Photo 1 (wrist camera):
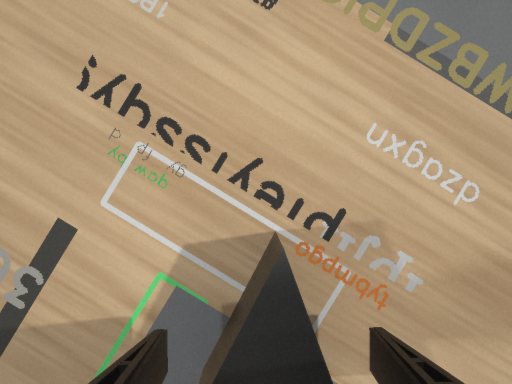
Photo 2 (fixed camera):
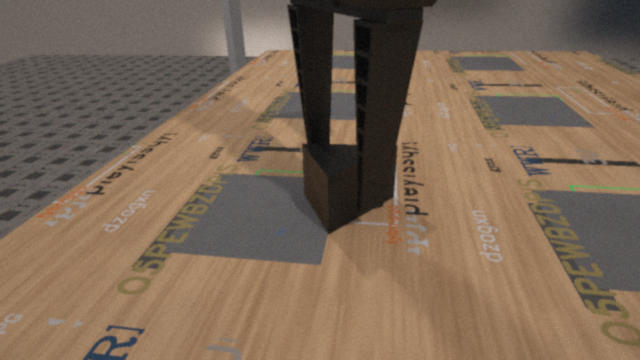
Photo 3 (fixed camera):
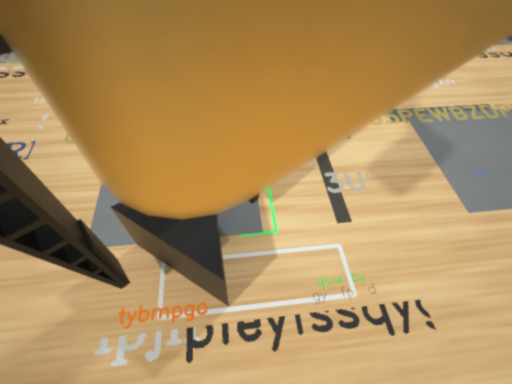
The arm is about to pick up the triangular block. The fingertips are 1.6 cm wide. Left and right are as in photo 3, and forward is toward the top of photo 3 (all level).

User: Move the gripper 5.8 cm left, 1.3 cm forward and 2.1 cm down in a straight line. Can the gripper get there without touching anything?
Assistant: No
